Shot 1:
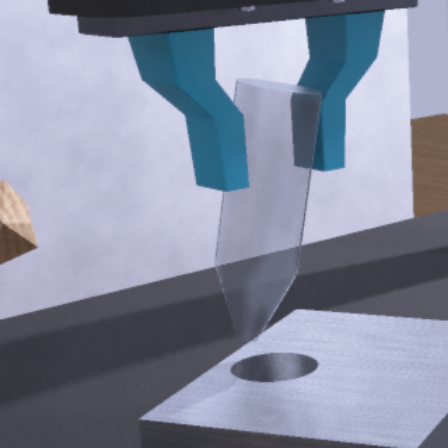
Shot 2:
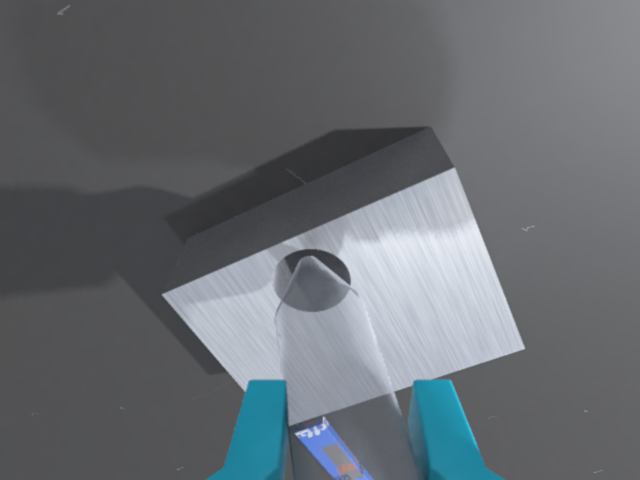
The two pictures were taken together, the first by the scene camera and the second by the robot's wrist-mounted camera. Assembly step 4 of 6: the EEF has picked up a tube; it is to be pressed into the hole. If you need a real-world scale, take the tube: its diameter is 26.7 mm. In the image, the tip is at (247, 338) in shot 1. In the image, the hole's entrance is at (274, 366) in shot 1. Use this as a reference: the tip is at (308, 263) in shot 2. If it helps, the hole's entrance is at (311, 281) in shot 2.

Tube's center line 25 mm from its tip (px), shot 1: (256, 264)
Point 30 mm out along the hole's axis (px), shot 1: (268, 276)
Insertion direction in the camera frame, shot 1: [0.02, 0.94, 0.34]
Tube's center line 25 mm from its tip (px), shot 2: (320, 318)
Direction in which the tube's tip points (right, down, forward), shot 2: [-0.17, -0.59, 0.79]
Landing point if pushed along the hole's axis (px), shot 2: (308, 252)
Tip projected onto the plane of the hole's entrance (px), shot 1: (248, 358)
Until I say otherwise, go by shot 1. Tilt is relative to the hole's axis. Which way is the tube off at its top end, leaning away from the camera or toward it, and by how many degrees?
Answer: Away from the camera, 2°
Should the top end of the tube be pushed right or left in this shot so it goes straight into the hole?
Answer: Left.
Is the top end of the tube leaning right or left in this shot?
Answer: Right.
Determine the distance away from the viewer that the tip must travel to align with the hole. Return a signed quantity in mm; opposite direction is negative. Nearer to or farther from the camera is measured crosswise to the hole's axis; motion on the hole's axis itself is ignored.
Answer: -10
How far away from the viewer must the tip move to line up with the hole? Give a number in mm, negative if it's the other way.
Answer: -10
